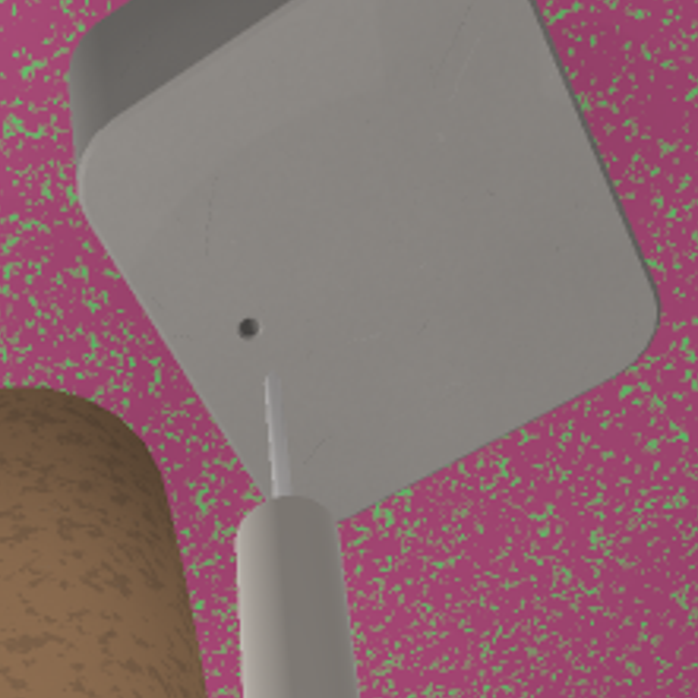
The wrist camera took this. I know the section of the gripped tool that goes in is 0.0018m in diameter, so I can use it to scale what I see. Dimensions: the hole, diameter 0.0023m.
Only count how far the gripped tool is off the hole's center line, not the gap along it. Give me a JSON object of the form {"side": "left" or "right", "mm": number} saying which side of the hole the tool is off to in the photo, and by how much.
{"side": "right", "mm": 1.2}
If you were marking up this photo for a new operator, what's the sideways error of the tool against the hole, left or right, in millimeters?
Right, 1.2 mm
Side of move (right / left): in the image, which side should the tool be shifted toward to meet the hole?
Left
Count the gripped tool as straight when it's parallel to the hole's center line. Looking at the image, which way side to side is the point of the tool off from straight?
Right
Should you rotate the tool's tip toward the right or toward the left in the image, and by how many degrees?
Toward the left, 4°
